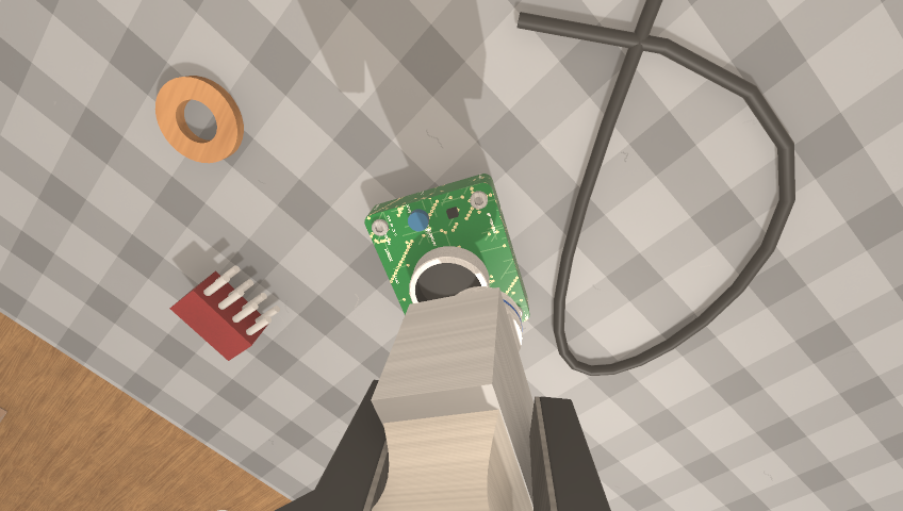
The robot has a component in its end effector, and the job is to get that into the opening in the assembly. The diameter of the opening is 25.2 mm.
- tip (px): (483, 317)
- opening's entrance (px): (448, 292)
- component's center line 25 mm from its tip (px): (476, 369)
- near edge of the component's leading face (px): (487, 286)
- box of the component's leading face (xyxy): [447, 286, 519, 346]
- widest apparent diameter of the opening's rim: 68 px
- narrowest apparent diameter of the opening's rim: 57 px
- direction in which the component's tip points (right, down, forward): [0.14, -0.44, 0.89]
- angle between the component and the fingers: 8°
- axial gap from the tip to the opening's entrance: 19 mm
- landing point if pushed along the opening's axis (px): (484, 287)
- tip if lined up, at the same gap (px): (442, 323)
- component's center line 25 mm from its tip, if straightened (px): (480, 370)
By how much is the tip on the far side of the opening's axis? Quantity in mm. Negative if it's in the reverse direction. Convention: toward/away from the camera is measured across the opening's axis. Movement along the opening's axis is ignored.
-4
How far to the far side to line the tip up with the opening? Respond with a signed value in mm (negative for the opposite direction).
4
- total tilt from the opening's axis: 2°
